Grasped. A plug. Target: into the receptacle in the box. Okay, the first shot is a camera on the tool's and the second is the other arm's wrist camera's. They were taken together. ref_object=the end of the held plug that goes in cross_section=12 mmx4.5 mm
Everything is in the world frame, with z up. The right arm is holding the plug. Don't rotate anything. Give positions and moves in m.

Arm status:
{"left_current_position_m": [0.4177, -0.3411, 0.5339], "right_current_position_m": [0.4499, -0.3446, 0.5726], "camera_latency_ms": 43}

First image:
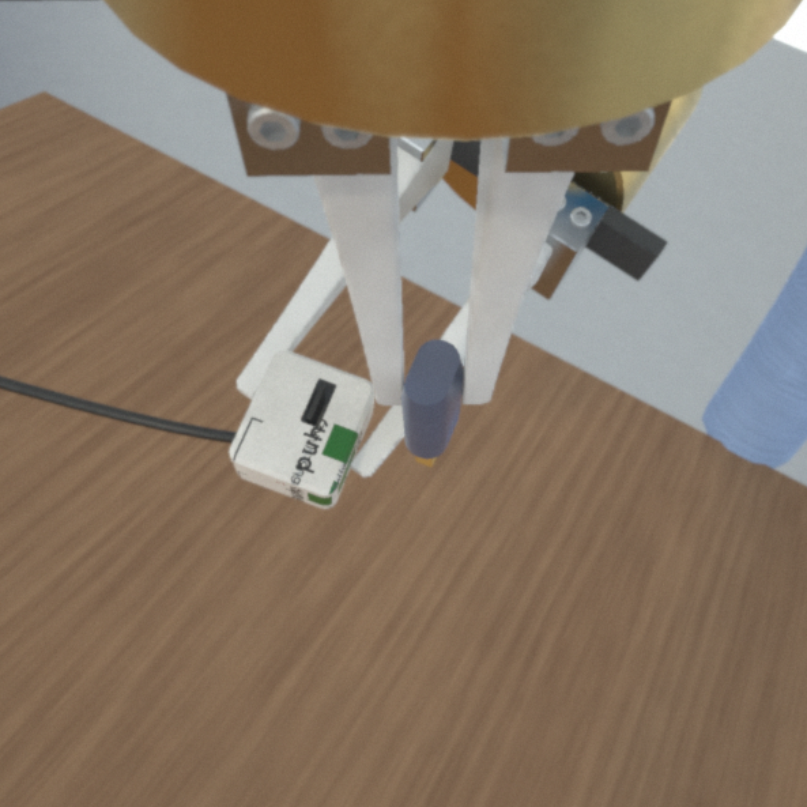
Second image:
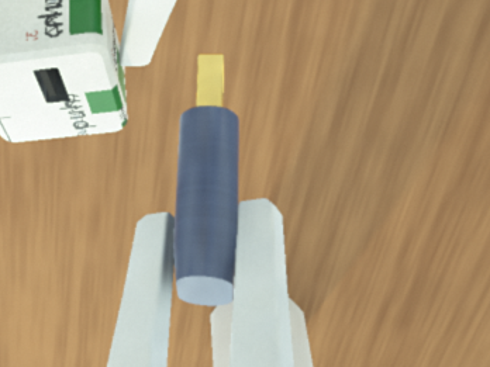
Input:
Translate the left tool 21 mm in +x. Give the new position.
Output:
[0.4387, -0.3411, 0.5339]
